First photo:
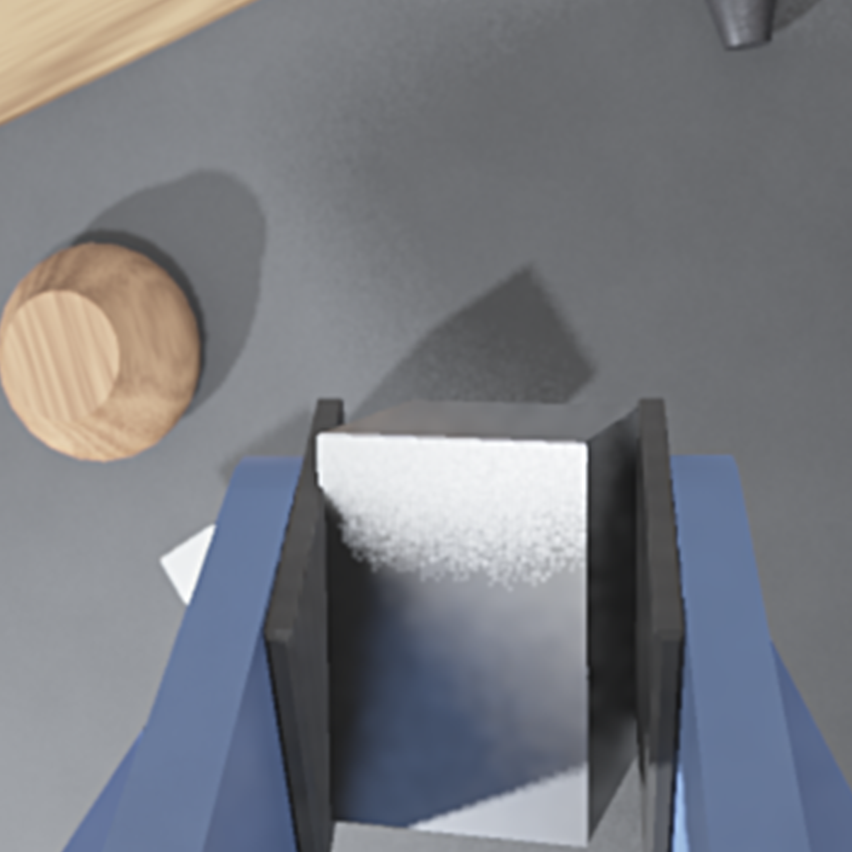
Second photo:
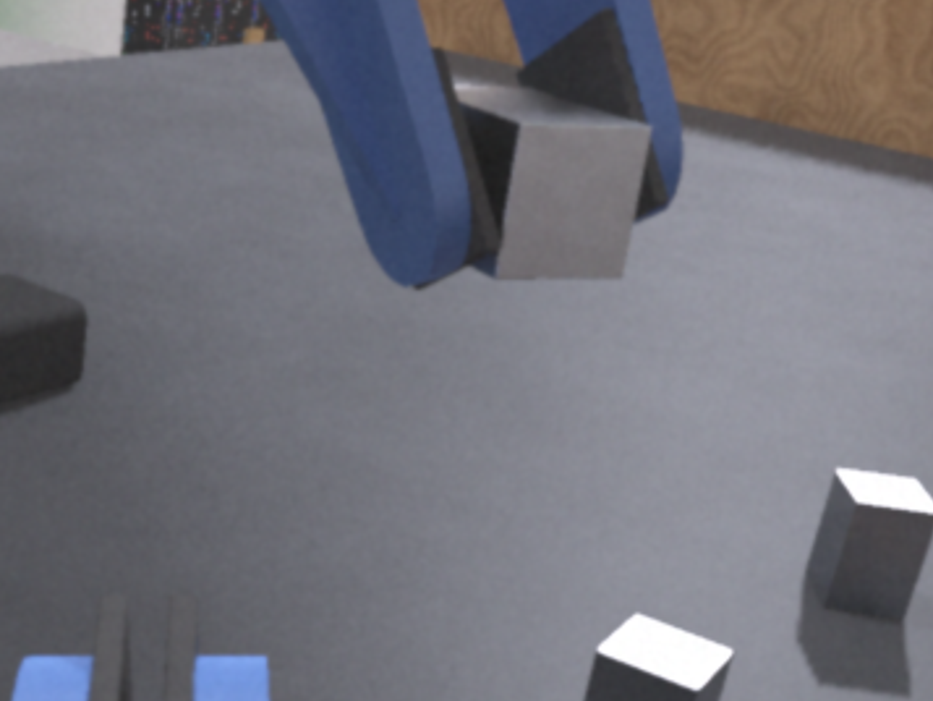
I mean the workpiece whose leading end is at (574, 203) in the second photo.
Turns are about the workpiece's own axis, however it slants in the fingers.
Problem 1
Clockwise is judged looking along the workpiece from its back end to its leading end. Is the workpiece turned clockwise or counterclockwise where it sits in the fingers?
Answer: counterclockwise
